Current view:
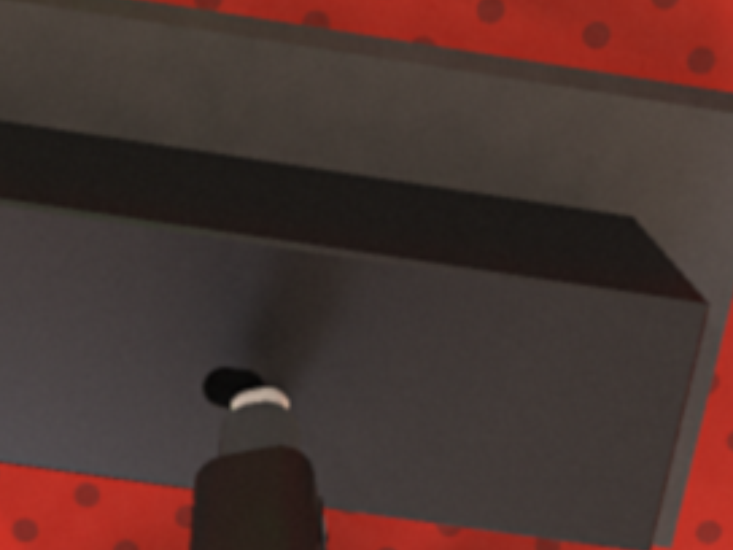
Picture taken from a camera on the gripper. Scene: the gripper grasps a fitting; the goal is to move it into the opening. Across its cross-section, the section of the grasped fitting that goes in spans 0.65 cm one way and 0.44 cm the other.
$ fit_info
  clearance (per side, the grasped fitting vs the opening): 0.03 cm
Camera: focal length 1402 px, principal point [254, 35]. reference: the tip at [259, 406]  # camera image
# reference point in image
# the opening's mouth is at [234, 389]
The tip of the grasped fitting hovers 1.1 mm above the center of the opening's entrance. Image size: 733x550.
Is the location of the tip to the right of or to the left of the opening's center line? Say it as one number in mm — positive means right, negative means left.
3
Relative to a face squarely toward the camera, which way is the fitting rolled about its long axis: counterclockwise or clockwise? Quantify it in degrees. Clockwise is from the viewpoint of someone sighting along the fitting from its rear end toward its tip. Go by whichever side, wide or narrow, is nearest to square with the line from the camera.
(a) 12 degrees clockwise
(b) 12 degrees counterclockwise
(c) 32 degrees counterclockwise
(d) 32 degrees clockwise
b
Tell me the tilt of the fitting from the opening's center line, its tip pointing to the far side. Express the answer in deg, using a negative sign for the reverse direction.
-3
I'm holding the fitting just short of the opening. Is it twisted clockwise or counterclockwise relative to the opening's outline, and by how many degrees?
Counterclockwise, 21 degrees.
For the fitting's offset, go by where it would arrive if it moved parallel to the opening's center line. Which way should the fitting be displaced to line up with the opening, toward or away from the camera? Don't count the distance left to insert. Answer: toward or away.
toward
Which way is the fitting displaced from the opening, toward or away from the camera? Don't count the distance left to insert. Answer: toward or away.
away
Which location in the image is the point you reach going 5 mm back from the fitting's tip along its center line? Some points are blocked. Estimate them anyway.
[259, 429]
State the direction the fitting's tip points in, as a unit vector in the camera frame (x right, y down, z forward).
[0.00, -0.25, 0.97]
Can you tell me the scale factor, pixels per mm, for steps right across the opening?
8.7
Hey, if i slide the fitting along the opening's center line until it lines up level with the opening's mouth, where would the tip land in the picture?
[259, 402]
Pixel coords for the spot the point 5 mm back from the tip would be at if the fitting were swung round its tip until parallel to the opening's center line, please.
[260, 427]
